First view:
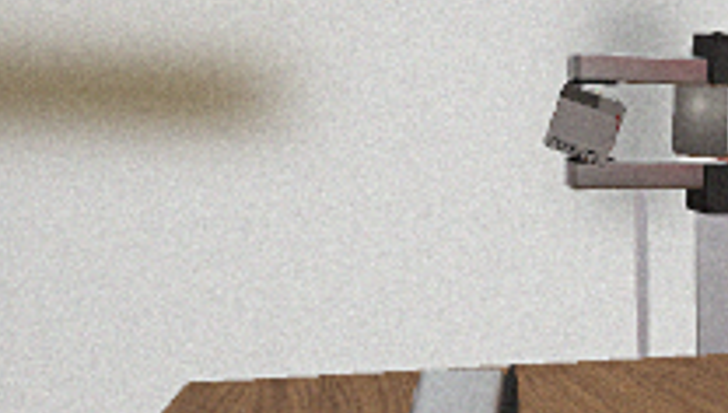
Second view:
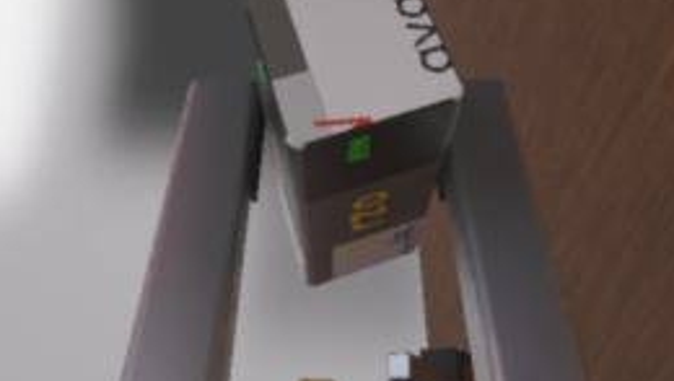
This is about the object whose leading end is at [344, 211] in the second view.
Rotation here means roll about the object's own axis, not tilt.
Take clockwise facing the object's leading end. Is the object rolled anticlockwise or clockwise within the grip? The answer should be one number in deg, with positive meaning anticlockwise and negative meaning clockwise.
-18
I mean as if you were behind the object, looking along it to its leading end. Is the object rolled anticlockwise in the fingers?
yes
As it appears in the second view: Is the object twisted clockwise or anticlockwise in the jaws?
anticlockwise
